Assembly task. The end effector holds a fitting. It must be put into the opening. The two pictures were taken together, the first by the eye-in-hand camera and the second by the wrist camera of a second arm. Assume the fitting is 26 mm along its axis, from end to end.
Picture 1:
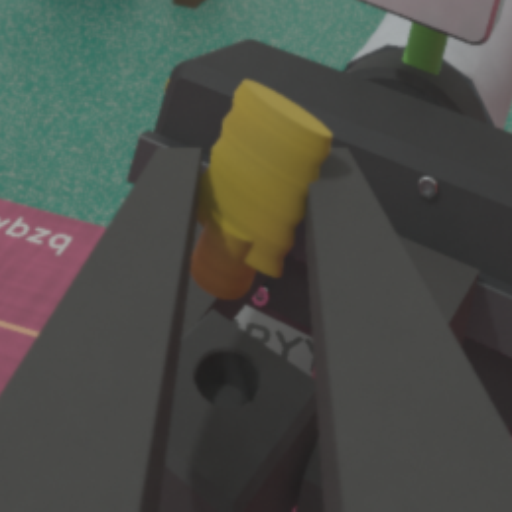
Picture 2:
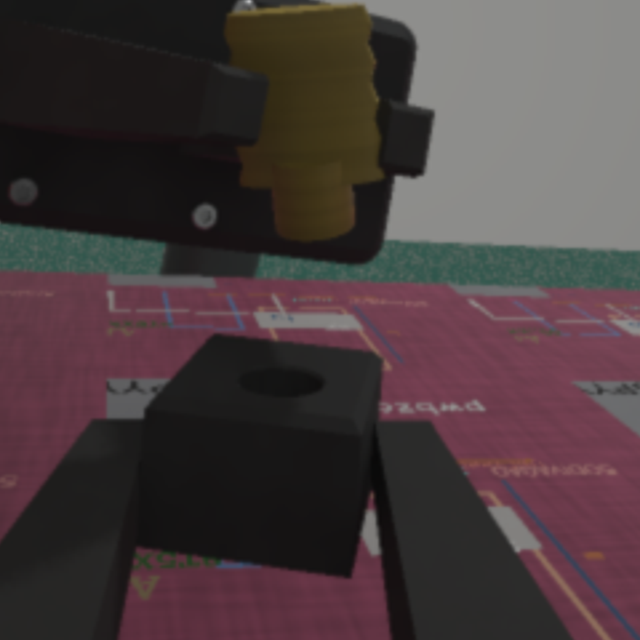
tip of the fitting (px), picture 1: [219, 276]
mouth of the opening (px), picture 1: [228, 376]
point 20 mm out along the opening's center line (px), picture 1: [251, 250]
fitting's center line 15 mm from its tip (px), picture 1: [257, 179]
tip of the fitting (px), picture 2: [315, 226]
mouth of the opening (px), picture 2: [280, 379]
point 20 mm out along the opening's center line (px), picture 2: [292, 207]
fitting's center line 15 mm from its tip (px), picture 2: [304, 105]
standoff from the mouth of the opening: 17.1 mm
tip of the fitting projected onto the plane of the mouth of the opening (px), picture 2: [305, 370]
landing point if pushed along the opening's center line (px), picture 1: [199, 386]
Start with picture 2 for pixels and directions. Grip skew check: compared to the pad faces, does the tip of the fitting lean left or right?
right
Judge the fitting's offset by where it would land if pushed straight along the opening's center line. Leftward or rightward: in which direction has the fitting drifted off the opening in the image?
Rightward
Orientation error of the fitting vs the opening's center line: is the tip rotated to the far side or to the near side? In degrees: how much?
9° to the far side
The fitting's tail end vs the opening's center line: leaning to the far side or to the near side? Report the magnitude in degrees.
9° to the near side
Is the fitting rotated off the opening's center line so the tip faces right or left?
right
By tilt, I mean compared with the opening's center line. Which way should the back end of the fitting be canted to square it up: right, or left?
It should be canted right.
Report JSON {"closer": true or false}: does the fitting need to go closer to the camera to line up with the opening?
{"closer": true}
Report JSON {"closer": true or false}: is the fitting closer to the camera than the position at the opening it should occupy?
{"closer": false}
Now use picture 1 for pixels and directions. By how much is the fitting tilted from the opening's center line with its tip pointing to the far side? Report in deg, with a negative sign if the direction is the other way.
-5
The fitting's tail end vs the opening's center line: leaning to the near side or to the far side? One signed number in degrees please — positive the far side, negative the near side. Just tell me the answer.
5
